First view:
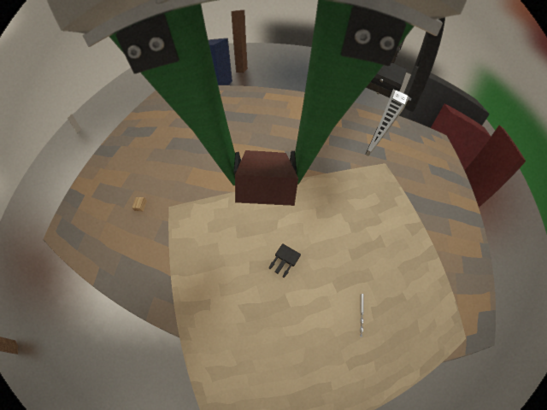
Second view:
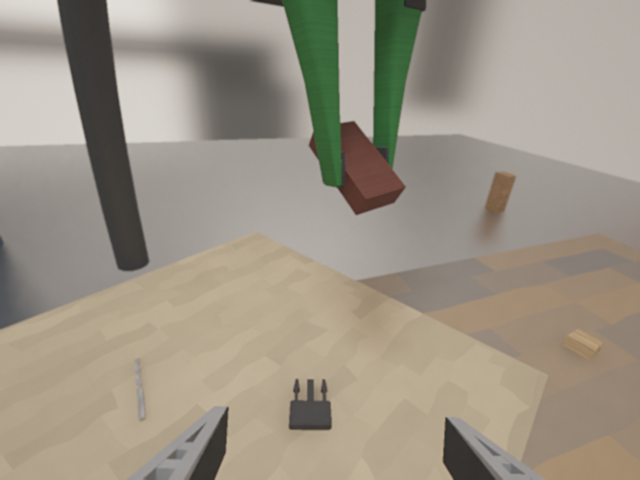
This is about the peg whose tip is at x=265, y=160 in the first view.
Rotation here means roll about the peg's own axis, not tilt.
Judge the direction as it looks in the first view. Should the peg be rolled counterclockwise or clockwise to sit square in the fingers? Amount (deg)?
Counterclockwise, 5°
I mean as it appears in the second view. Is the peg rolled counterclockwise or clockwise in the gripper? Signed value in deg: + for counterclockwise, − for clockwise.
+5
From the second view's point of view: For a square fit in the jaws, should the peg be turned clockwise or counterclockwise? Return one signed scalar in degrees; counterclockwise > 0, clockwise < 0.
-5
